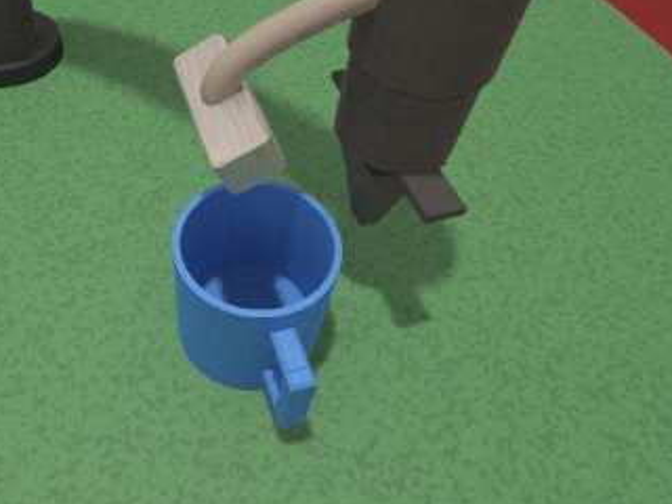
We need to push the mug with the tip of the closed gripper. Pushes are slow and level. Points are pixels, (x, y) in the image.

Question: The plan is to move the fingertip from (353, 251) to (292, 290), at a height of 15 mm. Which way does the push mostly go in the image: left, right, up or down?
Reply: left

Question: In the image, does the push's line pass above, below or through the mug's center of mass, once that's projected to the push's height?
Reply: Through it

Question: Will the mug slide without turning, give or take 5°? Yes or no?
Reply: Yes
